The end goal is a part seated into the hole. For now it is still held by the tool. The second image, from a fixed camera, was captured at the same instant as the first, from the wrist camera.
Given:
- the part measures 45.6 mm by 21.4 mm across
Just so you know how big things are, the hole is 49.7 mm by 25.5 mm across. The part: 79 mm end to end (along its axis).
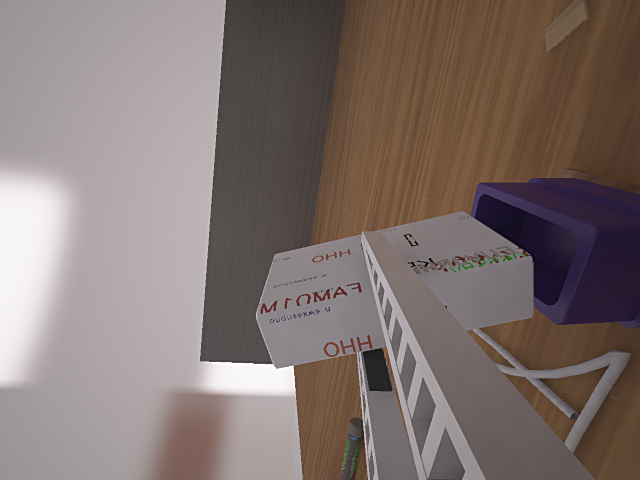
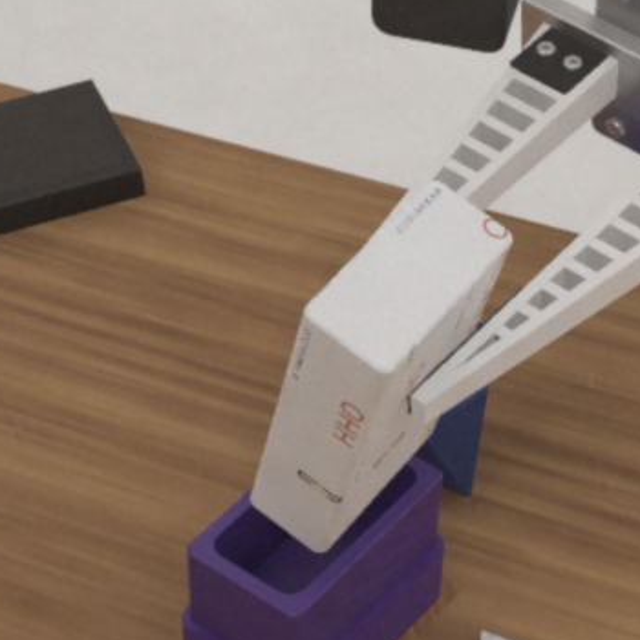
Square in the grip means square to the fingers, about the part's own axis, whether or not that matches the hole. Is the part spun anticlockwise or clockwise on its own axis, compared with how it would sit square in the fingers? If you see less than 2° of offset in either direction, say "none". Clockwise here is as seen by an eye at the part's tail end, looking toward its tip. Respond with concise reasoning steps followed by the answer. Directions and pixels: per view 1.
Across its tip, its midline runs from [491, 229] to [494, 281]
Square in the fingers, that would run from [492, 230] to [492, 280]
So it's rolled about 5° anticlockwise
Final answer: Anticlockwise
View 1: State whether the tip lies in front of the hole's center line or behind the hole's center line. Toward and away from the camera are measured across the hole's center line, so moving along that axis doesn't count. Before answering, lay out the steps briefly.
View 1: tip at [492, 256], hole at [511, 242]
View 2: tip at [343, 464], hole at [317, 509]
Let g be the gap along the axis, d the offset away from view 1's camera, and s the offset downward in view 1
s ≈ 4.8 mm
In view 1 it looks 5.7 mm out along the axis: 0.79 g + 0.61 d - 0.01 s = 5.7
In view 2 it looks 10.7 mm out along the axis: 0.67 g - 0.73 d - 0.16 s = 10.7
Solving: g = 11.4 mm, d = -5.3 mm
Final answer: In front
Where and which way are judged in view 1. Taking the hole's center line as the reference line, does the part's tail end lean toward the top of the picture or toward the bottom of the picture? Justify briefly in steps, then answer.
Tip at [492, 256]
50 mm back along its center line: [351, 286]
If it were straight, that would be at [351, 259]
The difference has a component of 29.0 px toward the bottom of the picture
At about 2.93 px/mm, that's 29.0 / 2.93 = 9.9 mm
Its tail end leans asin(9.9 / 50) = 11° that way, so its tip points toward the top of the picture
Final answer: Down
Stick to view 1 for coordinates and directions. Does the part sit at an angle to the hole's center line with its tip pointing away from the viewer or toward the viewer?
Toward
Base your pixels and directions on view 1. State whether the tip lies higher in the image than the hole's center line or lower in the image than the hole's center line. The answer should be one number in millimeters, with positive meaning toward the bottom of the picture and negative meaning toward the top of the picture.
4.8
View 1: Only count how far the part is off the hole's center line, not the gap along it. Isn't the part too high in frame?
No
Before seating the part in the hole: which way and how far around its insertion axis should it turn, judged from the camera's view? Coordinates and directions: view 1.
clockwise 2°
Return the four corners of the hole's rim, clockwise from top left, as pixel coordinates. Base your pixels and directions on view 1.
[480, 191], [582, 235], [554, 311], [468, 246]
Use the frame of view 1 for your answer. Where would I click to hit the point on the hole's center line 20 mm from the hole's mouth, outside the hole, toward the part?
[460, 243]
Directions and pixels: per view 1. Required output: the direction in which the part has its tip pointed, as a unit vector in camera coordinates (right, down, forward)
[0.97, -0.22, -0.07]
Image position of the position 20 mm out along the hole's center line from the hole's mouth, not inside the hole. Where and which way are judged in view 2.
[318, 450]
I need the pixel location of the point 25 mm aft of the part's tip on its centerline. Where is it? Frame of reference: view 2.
[362, 408]
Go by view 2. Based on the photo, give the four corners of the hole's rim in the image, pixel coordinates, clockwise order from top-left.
[205, 546], [339, 425], [424, 474], [293, 600]
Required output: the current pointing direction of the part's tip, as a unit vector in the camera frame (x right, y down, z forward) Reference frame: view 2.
[-0.22, 0.45, 0.86]
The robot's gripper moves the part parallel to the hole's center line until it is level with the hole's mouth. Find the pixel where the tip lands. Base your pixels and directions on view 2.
[342, 497]
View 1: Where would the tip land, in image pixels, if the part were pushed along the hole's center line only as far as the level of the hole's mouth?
[522, 255]
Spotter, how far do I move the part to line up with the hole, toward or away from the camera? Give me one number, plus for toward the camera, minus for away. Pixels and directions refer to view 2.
+4.2 mm
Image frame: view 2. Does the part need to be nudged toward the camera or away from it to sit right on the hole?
Toward it
